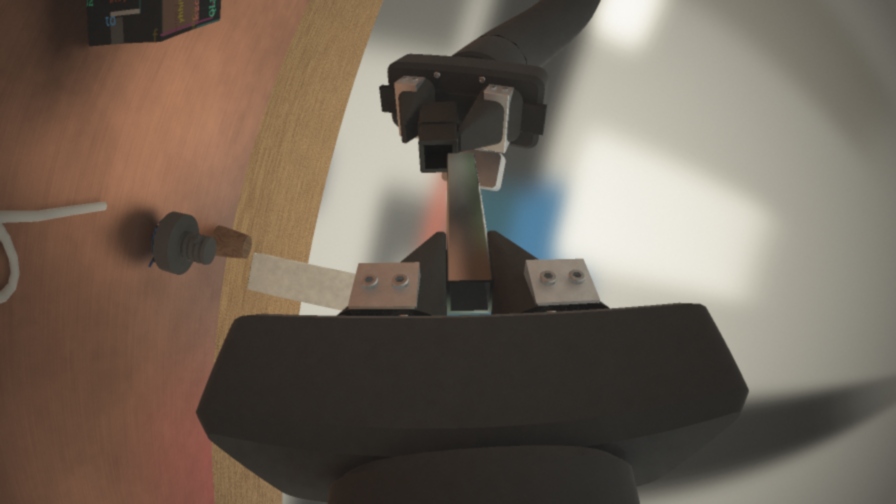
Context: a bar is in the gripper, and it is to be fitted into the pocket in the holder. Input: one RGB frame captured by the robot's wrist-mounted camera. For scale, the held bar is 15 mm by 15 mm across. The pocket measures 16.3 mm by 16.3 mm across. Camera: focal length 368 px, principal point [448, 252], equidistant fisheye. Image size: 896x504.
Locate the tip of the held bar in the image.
[460, 165]

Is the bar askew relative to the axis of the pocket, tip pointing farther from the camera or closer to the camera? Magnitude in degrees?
Farther, 8 degrees

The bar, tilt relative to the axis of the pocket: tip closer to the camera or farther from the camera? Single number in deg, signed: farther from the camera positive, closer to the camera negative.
+8

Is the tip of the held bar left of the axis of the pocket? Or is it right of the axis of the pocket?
Right

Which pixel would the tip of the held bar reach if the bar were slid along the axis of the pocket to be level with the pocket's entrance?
[460, 155]

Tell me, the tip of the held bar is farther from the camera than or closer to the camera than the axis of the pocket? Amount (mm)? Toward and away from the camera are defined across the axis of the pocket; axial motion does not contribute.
Closer, 0.6 mm

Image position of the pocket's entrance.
[438, 156]

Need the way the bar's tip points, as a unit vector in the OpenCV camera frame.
[0.00, -0.61, 0.79]

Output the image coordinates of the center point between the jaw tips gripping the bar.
[466, 245]

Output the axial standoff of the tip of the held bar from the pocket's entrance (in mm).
11.1 mm

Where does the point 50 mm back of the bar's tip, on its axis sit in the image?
[464, 212]
